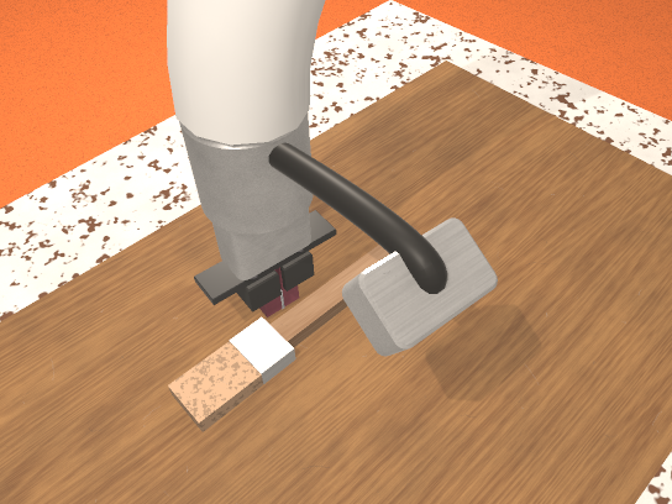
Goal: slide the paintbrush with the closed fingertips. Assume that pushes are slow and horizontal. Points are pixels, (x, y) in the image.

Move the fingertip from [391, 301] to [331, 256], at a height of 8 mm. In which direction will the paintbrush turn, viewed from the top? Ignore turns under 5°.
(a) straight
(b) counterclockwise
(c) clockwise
b
